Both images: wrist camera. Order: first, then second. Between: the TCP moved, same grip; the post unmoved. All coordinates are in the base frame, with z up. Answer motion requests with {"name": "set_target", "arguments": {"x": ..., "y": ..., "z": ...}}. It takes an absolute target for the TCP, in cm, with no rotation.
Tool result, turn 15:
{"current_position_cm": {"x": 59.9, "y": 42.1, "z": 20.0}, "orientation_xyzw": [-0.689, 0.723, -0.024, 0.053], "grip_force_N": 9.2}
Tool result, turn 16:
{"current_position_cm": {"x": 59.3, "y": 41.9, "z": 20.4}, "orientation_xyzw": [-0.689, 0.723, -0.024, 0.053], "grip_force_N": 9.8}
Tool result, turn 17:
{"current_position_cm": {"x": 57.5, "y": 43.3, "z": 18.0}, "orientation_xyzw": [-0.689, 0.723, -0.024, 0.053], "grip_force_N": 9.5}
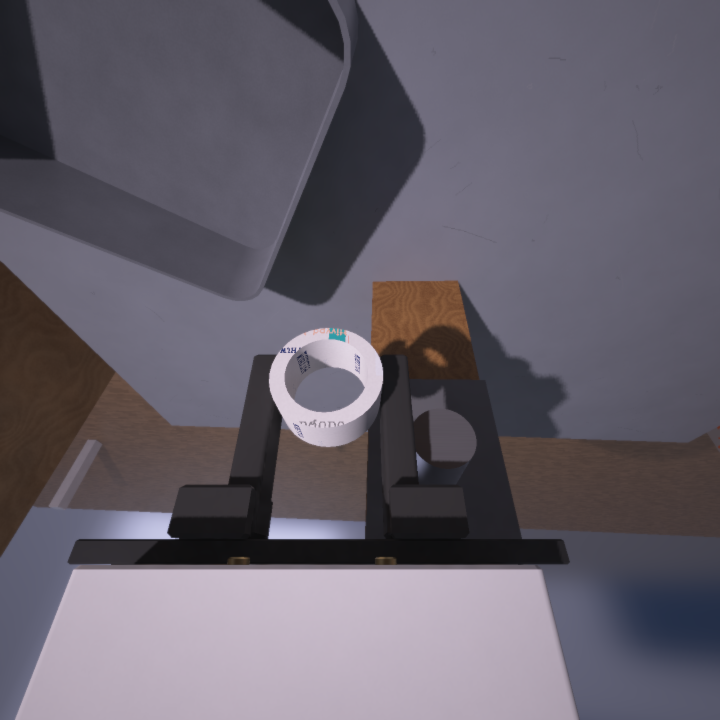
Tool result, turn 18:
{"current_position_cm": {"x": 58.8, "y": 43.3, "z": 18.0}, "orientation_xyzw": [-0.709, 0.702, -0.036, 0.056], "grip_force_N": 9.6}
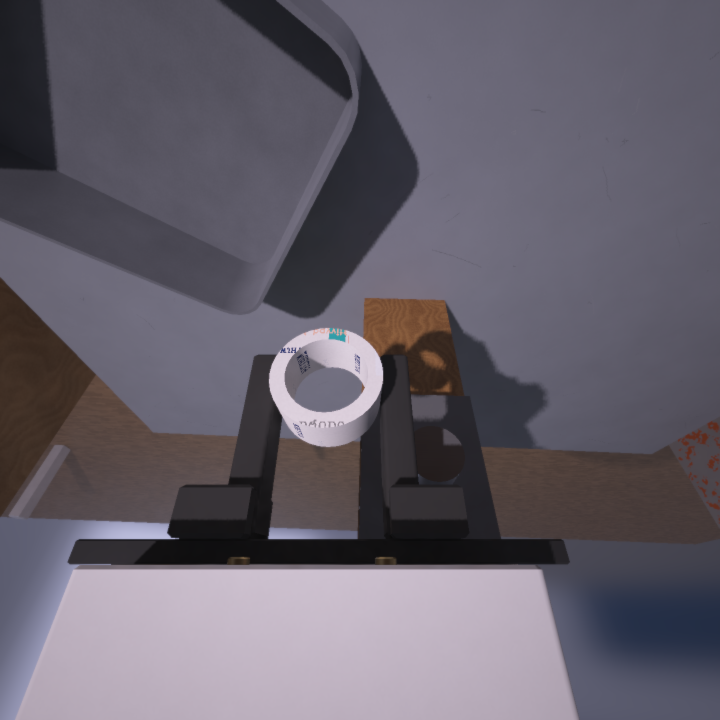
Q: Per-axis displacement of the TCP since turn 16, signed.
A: {"x": -0.5, "y": 1.4, "z": -2.4}
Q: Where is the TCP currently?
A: {"x": 58.8, "y": 43.3, "z": 18.0}
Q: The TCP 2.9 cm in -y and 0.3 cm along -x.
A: {"name": "set_target", "arguments": {"x": 58.5, "y": 40.4, "z": 18.0}}
